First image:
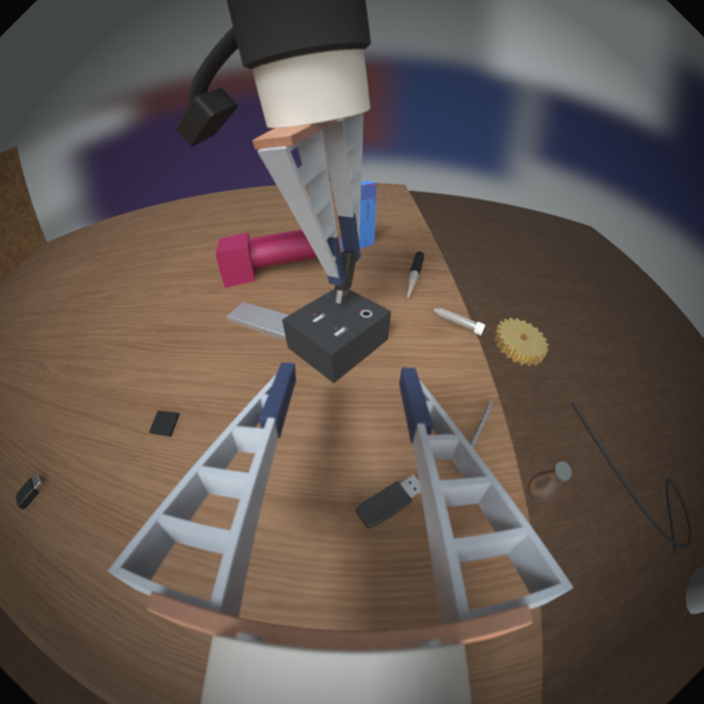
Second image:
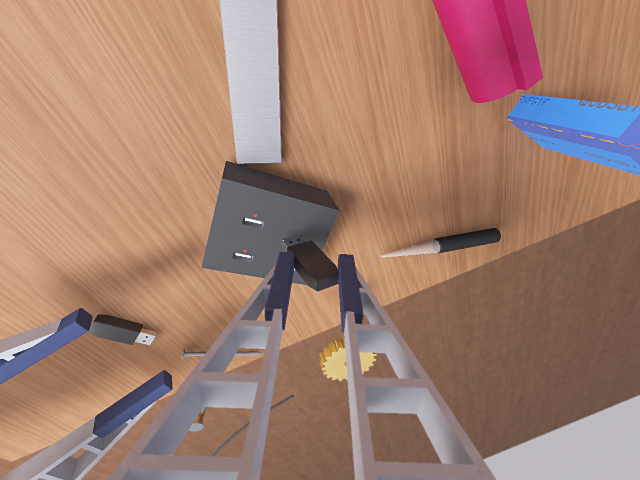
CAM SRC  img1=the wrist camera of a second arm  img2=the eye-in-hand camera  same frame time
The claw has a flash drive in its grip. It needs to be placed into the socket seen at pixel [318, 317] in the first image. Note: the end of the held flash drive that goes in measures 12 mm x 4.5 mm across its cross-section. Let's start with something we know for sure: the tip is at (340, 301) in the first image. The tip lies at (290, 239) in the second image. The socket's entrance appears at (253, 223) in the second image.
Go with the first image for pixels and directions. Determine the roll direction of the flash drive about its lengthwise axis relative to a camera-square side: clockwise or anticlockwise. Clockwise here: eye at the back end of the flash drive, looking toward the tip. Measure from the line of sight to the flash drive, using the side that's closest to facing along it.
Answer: clockwise
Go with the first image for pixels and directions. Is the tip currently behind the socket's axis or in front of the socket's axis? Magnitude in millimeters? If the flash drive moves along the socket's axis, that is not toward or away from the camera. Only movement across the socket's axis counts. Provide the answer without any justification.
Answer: 13.8 mm behind
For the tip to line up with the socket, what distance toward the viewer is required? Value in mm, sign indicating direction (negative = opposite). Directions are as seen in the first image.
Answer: +13.8
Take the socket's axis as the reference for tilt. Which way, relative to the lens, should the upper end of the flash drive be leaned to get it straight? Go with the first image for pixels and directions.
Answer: Toward the lens
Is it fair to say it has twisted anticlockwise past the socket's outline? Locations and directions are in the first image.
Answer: Yes
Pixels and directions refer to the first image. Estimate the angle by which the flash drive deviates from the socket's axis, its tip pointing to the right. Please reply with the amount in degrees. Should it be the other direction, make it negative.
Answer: -11
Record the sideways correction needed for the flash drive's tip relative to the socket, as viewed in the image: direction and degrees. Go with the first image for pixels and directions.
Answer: Right, 11°
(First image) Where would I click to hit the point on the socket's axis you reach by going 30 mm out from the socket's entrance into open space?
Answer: (316, 287)
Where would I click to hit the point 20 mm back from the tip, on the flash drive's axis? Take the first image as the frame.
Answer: (344, 279)
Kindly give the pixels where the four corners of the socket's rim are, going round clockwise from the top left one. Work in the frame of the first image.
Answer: (311, 320), (322, 313), (326, 315), (315, 322)
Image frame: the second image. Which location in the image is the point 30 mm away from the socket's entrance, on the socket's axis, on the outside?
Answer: (253, 250)
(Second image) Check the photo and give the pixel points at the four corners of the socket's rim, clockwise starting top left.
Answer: (243, 217), (264, 221), (262, 228), (241, 224)
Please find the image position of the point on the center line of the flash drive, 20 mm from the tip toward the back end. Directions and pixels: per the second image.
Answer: (305, 257)
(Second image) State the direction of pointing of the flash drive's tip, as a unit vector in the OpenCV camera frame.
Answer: [-0.51, -0.50, 0.71]
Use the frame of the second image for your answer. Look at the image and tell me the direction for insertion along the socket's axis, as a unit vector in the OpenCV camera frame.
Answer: [-0.21, -0.51, 0.83]
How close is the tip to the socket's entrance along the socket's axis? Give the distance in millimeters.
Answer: 5.3 mm
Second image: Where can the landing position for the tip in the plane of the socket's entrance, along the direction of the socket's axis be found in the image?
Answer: (289, 235)
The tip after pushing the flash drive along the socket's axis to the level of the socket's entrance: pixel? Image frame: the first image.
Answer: (340, 306)
